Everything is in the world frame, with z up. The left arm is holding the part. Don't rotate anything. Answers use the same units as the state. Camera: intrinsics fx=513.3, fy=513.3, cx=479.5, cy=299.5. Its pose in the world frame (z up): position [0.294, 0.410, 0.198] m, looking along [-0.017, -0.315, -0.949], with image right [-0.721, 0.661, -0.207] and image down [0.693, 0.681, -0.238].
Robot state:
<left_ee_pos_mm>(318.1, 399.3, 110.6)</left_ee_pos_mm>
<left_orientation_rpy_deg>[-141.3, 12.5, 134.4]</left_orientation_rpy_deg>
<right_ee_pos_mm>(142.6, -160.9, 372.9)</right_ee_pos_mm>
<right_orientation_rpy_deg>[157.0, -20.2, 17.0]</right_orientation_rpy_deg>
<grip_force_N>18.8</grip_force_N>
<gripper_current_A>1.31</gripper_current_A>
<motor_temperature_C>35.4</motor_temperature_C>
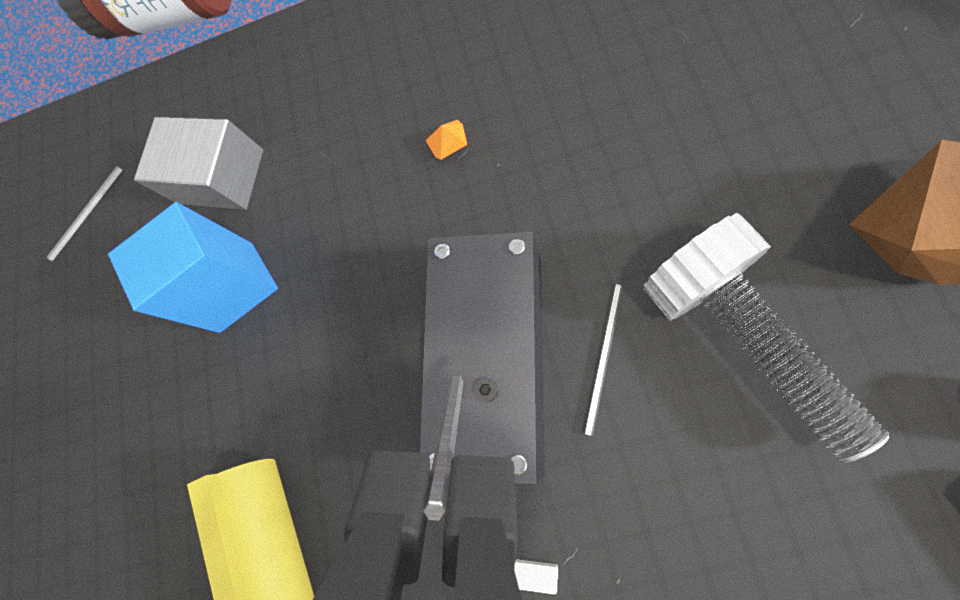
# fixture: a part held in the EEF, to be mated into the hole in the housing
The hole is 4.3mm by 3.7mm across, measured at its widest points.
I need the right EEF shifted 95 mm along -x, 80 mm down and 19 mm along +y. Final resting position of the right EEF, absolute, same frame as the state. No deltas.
(47.6, -141.9, 292.9)

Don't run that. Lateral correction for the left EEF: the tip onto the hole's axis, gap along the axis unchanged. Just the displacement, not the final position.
(-0.5, 0.1, 0.0)
